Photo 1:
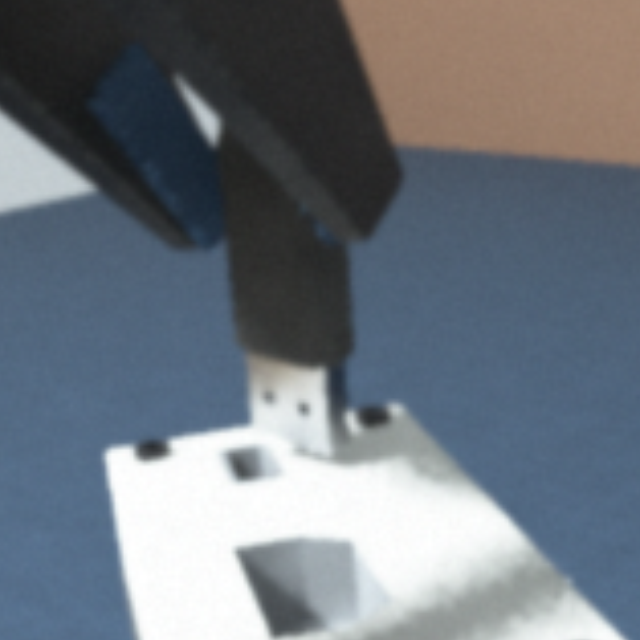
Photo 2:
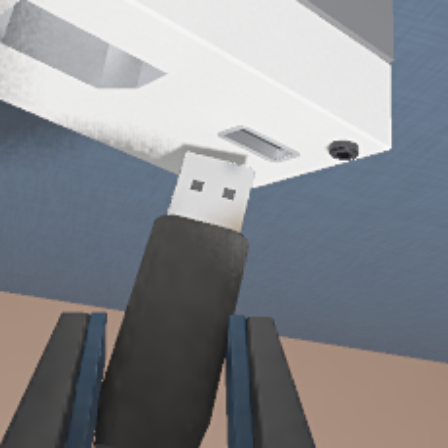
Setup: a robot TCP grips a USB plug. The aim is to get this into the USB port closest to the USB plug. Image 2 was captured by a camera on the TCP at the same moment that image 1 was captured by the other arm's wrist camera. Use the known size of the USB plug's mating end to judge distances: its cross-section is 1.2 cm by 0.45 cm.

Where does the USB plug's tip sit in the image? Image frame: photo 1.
[301, 437]
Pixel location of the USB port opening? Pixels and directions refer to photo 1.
[249, 463]
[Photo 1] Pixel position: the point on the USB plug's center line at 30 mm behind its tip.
[283, 204]
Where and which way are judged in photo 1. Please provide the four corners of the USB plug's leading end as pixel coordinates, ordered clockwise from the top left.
[252, 432], [276, 417], [351, 442], [328, 458]
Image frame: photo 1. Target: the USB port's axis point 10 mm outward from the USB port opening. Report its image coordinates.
[240, 386]
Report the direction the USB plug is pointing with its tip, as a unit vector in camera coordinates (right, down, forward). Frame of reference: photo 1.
[0.02, 0.86, 0.51]
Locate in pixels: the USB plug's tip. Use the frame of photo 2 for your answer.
[220, 165]
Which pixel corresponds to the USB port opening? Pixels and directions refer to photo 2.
[259, 144]
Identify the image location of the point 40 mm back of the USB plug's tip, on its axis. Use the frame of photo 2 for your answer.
[148, 428]
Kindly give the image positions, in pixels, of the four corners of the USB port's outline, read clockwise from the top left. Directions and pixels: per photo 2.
[222, 135], [242, 127], [294, 154], [274, 160]
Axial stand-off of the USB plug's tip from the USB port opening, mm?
3.2 mm
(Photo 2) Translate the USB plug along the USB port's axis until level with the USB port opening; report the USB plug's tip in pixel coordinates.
[222, 148]
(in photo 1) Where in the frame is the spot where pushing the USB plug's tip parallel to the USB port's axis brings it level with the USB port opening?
[304, 461]
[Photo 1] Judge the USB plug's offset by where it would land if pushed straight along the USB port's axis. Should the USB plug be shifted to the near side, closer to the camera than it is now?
No
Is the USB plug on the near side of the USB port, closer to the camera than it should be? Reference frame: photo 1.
Yes
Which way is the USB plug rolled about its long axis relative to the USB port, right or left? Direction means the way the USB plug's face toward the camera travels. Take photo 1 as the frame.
right
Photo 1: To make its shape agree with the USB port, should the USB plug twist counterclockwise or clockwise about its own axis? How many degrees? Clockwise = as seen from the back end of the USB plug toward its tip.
clockwise, 38°
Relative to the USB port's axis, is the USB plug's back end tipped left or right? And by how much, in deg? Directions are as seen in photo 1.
right, 1°
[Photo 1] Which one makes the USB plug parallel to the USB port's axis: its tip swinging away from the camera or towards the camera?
towards
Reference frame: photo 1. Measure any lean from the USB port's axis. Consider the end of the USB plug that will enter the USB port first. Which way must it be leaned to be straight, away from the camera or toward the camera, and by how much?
Toward the camera, 10°
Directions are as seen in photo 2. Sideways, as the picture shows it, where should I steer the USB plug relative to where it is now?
Further right
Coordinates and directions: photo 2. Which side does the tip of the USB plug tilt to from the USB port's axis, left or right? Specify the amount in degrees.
right, 7°
